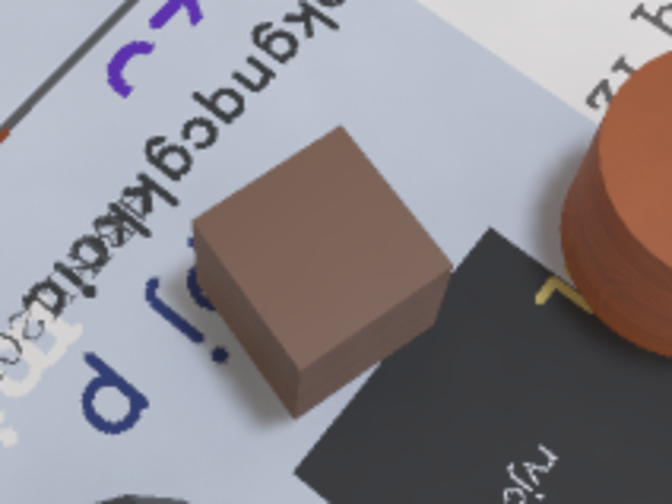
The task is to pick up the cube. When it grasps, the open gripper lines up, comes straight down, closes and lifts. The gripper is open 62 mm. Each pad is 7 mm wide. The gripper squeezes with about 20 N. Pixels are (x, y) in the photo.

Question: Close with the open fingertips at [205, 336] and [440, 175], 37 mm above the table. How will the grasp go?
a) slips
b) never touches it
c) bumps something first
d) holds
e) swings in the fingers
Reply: d
